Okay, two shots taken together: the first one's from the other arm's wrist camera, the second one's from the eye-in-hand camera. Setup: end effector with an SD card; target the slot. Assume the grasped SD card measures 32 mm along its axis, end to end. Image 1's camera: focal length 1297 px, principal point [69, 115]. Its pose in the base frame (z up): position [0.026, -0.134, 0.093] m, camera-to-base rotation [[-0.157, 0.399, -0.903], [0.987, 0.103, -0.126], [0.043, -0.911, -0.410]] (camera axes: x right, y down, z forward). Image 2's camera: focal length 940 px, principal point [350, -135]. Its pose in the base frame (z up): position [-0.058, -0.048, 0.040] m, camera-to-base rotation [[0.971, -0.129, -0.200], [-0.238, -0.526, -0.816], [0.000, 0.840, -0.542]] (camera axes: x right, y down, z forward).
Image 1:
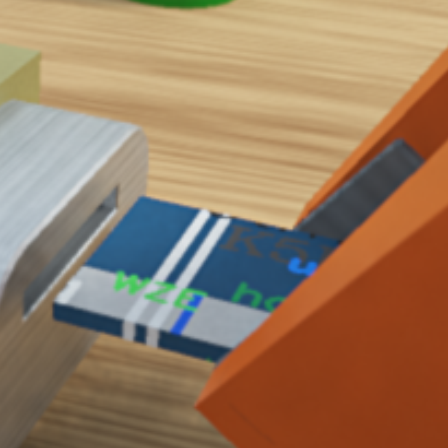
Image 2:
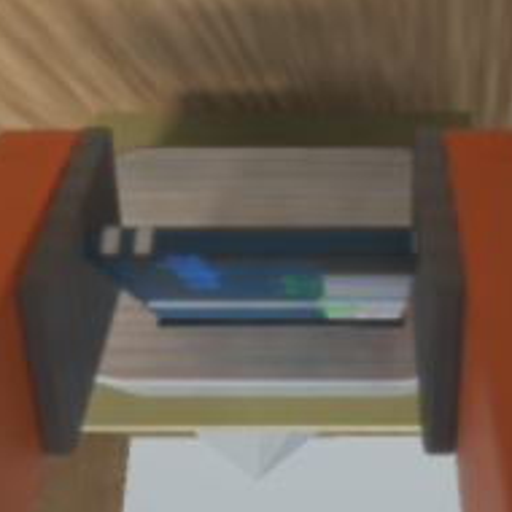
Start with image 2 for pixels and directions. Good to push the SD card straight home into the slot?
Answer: Yes. It's lined up and straight, so push it straight in.
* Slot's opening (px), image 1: [74, 247]
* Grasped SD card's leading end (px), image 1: [98, 252]
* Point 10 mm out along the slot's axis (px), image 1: [166, 270]
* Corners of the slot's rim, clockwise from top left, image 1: [118, 184], [117, 209], [23, 320], [24, 292]
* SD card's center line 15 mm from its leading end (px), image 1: [240, 287]
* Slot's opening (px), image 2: [281, 309]
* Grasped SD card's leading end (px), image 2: [279, 306]
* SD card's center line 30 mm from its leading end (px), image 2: [254, 246]
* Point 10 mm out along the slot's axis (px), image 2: [274, 293]
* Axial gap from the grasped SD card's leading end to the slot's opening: 2.7 mm
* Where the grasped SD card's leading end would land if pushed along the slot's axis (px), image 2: [281, 310]
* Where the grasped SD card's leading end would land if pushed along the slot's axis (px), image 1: [74, 246]

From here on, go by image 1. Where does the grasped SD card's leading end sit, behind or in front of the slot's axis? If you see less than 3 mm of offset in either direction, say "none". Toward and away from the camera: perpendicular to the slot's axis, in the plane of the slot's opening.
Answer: none
